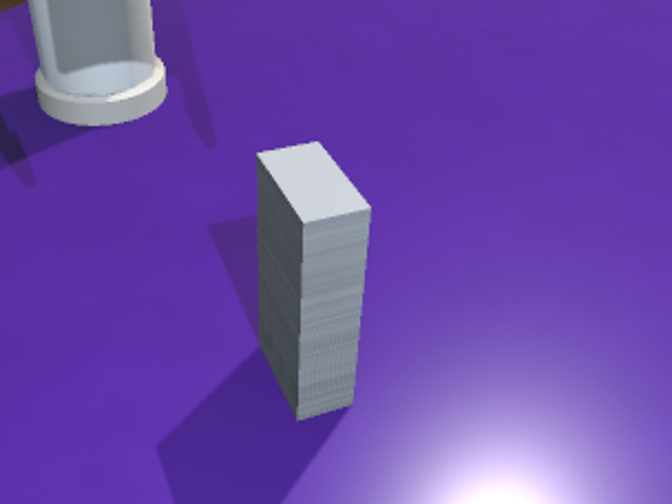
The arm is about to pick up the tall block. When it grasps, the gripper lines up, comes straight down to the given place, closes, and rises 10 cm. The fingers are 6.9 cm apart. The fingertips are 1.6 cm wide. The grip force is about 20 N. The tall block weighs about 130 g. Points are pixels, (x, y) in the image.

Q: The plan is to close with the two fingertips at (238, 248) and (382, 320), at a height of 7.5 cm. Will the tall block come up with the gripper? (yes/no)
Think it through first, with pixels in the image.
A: Way in: clear.
The fingers overlap it by 3.3 cm from their tips.
They meet a corner or a slope.
That's too steep for friction to hold.
Answer: no
